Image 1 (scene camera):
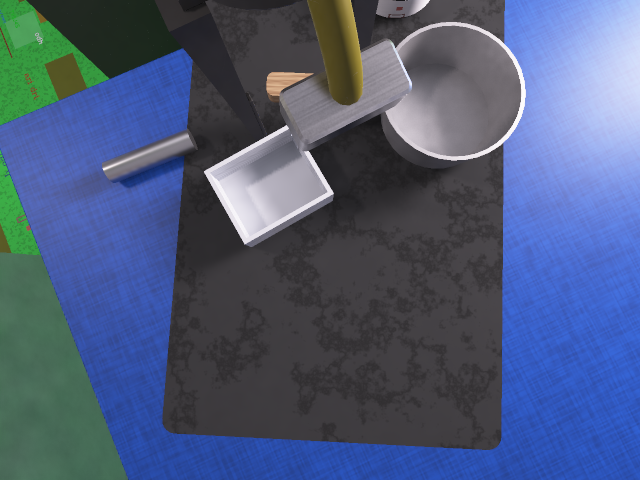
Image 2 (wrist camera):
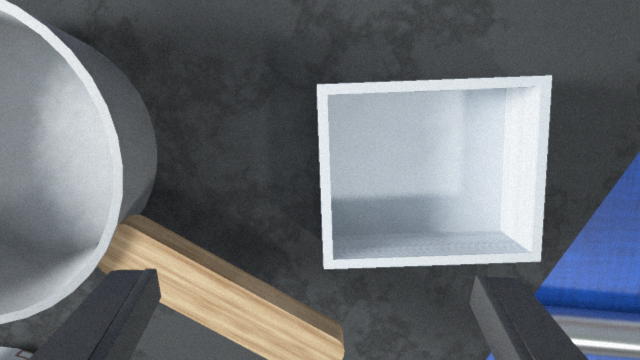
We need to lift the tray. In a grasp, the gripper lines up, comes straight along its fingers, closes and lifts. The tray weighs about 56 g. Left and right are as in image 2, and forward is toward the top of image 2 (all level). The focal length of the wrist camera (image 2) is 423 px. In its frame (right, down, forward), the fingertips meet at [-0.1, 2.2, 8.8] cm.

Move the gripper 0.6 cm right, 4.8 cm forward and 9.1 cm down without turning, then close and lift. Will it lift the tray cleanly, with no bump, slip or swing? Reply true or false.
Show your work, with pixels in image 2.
Open fingertips: [251, 74] and [413, 77]
Their height above the table: 3.1 cm
Way in: a finger hits the tray at [419, 88].
Answer: false

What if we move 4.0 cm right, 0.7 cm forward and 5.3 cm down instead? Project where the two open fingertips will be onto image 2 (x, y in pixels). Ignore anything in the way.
[340, 194] and [537, 198]

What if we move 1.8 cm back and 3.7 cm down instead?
[210, 286] and [424, 291]

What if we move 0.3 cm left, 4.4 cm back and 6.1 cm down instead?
[222, 324] and [397, 328]

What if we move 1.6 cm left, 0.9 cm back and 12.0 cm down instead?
[220, 196] and [352, 199]
